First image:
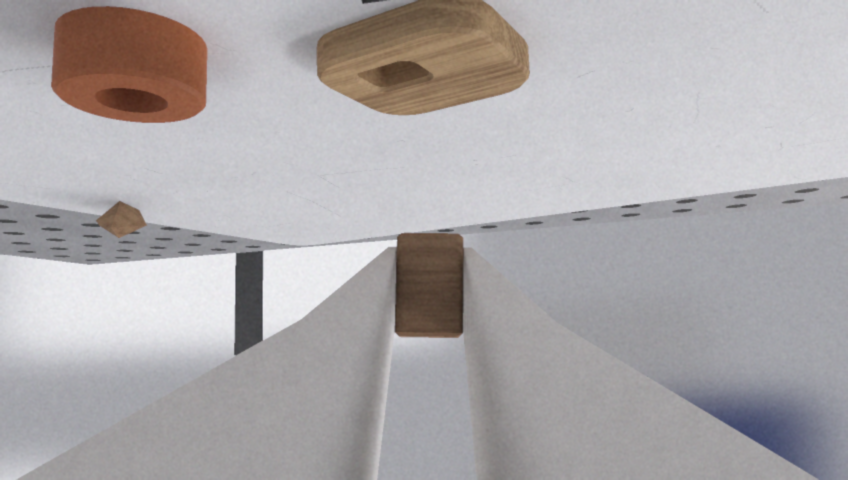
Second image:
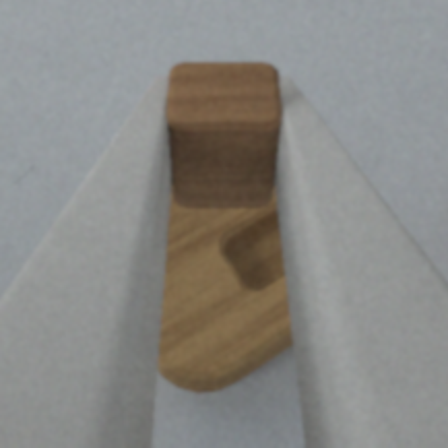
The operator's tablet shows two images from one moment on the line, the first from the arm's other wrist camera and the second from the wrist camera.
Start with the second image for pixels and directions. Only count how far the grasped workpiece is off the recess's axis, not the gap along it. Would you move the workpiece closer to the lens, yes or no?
No
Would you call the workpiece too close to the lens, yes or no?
Yes
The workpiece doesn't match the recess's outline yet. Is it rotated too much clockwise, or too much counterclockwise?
It's rotated too much clockwise.
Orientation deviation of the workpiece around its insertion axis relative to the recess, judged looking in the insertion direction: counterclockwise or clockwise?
clockwise
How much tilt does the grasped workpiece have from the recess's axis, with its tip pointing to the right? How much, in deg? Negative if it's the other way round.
-3
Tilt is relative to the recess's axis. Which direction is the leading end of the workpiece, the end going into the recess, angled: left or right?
left
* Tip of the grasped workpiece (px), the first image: [430, 236]
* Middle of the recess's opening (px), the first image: [393, 77]
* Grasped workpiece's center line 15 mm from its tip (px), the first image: [429, 303]
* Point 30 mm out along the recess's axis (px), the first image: [396, 195]
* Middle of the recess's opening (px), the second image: [270, 245]
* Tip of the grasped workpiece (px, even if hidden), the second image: [222, 177]
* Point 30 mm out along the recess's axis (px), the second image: [270, 163]
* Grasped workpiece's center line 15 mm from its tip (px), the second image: [223, 122]
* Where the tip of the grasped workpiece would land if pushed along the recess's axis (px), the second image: [231, 294]
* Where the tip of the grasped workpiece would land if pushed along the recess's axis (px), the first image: [424, 60]
